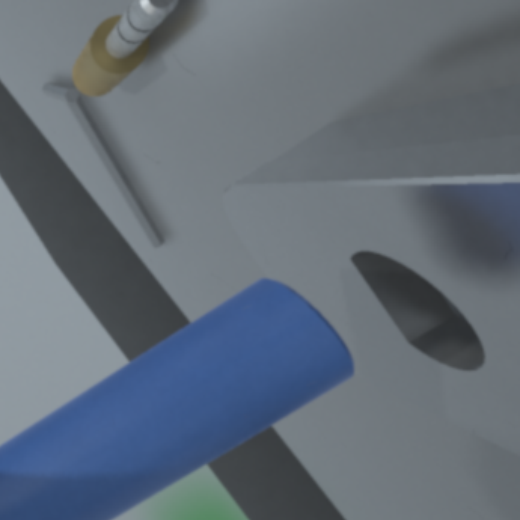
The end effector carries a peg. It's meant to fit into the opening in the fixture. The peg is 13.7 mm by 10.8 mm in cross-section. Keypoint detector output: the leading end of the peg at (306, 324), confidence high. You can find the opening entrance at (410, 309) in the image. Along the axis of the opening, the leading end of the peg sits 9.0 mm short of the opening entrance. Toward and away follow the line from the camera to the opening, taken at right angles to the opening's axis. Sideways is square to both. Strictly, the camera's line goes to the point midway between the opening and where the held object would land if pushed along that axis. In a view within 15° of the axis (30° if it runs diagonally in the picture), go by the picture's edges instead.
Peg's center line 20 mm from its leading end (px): (156, 417)
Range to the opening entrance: 8.2 cm
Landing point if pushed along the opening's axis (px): (379, 279)
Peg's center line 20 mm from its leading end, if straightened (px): (155, 417)
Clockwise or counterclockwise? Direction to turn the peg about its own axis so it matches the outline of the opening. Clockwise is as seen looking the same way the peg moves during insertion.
Counterclockwise
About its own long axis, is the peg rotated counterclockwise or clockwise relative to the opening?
Clockwise
